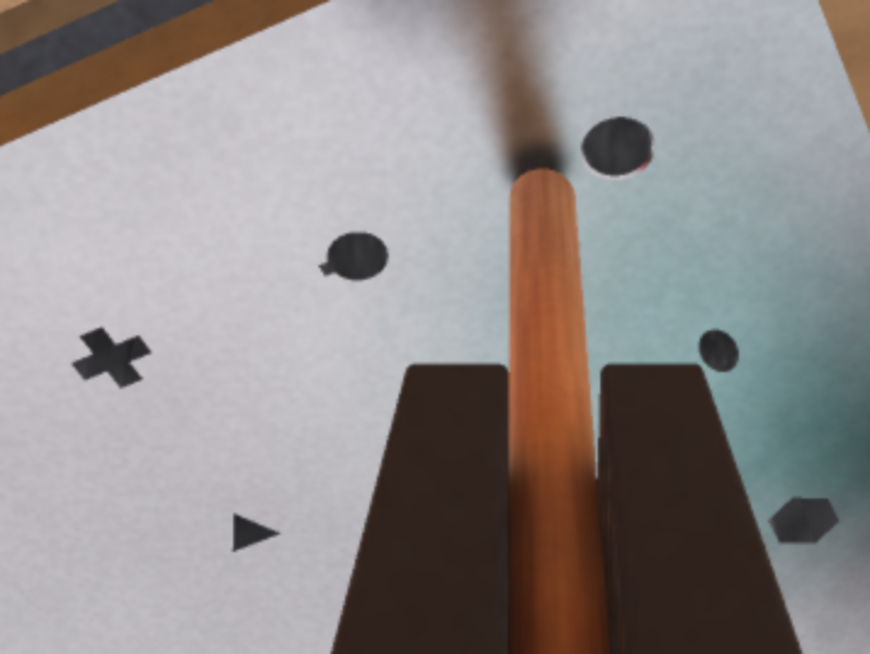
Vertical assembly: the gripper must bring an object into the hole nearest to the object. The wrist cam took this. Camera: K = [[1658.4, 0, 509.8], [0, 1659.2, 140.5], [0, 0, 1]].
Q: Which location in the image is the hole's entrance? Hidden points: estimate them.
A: (617, 148)
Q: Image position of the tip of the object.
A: (542, 198)
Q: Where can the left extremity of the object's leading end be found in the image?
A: (509, 204)
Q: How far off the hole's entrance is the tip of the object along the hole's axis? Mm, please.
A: 1.9 mm
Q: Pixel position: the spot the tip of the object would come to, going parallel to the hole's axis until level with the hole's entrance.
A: (539, 182)
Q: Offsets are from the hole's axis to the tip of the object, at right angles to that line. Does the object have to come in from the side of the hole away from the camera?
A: Yes
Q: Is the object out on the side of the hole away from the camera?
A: Yes
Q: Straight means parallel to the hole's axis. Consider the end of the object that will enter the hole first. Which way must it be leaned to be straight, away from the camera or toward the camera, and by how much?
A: Toward the camera, 8.6°
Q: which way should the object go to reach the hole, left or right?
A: right
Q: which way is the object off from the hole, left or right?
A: left
